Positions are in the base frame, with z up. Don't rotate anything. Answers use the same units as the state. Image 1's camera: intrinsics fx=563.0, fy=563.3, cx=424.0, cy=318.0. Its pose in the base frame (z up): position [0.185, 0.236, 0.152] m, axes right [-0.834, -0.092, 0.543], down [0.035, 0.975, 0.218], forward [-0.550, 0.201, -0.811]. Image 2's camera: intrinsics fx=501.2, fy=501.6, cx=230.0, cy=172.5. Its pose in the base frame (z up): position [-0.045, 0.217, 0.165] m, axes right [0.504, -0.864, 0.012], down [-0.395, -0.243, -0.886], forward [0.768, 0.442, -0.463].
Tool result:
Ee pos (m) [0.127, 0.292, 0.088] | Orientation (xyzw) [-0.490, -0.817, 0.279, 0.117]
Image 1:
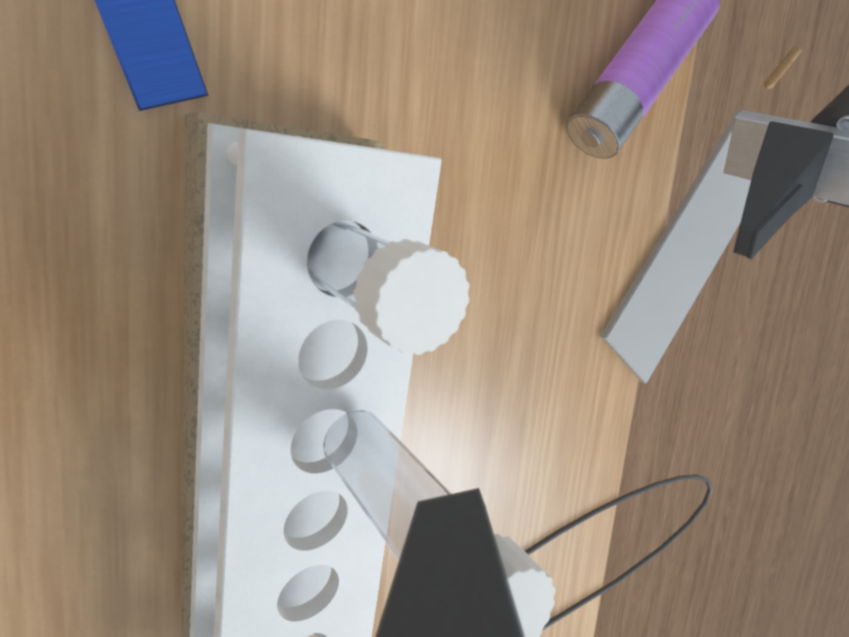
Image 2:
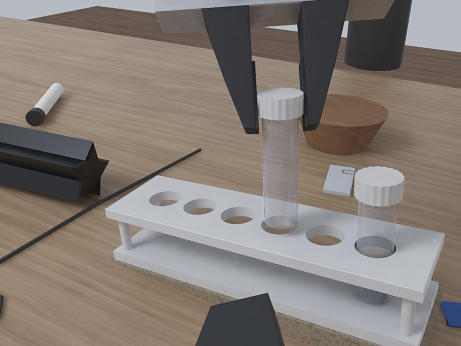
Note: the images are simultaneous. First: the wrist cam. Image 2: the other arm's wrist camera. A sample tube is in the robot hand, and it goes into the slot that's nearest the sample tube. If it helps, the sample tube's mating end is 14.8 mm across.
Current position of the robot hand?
[0.127, 0.292, 0.088]

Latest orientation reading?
[-0.490, -0.817, 0.279, 0.117]
